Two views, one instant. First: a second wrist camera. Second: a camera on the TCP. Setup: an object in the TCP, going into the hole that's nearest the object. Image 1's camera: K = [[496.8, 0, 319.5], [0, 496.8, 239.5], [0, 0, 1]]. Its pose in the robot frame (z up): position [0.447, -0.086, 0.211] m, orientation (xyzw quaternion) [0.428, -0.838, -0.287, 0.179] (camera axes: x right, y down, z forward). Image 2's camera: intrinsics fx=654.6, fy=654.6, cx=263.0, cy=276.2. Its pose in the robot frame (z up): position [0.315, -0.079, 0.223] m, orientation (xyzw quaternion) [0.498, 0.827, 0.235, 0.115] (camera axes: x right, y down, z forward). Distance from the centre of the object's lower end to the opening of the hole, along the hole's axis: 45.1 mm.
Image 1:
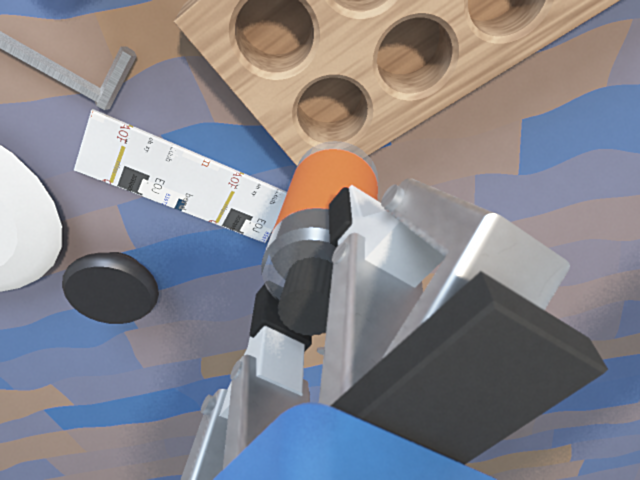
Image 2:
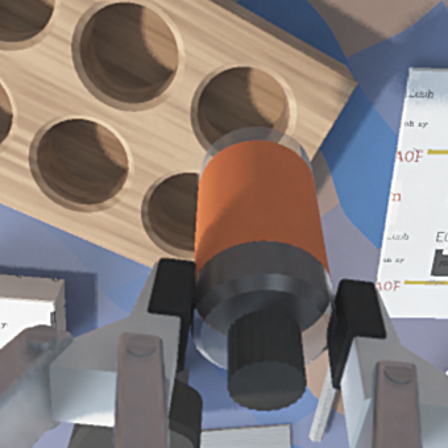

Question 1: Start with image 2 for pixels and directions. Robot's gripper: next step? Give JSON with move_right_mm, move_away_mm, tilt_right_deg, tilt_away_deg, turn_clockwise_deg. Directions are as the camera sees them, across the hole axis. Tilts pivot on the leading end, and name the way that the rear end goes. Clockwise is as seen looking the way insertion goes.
{"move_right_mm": -2.1, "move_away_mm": -1.1, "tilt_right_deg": 1, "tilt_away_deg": -12, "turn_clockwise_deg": 0}
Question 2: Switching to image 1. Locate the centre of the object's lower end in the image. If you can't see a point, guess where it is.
(337, 177)
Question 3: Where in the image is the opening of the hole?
(332, 114)
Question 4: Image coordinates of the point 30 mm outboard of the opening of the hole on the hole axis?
(339, 151)
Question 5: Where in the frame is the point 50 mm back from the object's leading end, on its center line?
(318, 266)
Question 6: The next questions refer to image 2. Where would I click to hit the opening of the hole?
(243, 115)
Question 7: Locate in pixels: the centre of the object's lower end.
(255, 172)
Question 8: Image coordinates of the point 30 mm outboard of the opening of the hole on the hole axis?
(245, 148)
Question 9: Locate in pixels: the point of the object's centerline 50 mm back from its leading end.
(263, 314)
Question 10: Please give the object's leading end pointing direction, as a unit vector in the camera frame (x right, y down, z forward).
[-0.04, -0.67, 0.74]
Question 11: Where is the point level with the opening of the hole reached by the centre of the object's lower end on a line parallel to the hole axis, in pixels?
(250, 119)
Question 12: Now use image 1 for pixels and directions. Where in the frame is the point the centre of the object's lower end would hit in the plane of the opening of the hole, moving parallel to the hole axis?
(328, 117)
